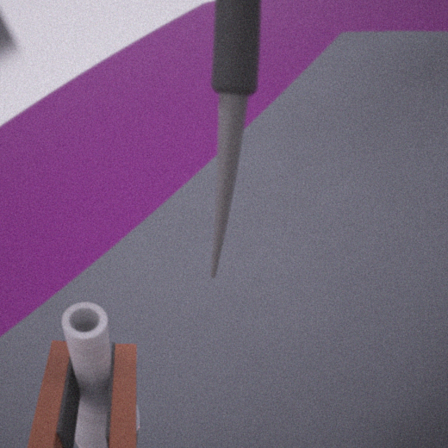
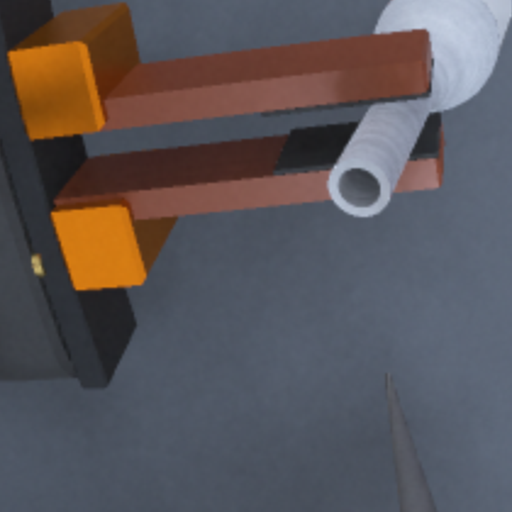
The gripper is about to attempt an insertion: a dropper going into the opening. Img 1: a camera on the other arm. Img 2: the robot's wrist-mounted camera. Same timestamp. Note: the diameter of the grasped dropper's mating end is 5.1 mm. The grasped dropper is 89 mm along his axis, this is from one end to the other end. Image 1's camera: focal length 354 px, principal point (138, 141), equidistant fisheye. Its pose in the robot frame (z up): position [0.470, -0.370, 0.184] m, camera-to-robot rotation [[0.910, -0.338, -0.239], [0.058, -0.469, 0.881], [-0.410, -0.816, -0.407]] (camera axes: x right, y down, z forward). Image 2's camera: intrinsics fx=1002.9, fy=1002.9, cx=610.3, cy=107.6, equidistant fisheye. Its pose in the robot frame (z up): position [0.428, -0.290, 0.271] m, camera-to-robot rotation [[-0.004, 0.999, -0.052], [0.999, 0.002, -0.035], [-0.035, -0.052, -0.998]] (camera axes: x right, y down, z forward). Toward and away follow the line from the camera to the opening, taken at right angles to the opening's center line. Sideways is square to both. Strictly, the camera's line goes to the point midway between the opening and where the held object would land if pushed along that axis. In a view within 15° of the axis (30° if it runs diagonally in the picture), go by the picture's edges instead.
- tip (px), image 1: (212, 276)
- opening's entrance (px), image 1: (84, 319)
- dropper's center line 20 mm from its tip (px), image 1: (226, 173)
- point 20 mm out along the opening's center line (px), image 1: (74, 251)
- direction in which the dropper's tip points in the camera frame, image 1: [-0.06, 0.99, 0.14]
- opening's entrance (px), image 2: (359, 188)
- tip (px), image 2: (387, 375)
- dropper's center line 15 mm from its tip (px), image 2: (402, 443)
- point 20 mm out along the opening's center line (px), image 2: (322, 259)
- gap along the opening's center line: 11.4 mm
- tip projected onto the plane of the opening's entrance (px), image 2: (402, 330)
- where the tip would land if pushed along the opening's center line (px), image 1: (204, 311)
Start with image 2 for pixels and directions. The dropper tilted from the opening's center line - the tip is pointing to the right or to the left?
left
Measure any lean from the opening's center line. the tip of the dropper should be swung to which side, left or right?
right
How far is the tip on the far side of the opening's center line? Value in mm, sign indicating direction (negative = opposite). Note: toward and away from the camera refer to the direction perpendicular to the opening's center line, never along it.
20.4
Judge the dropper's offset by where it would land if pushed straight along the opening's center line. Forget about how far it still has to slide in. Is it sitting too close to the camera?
No
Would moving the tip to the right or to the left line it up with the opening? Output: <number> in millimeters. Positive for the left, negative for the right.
14.0
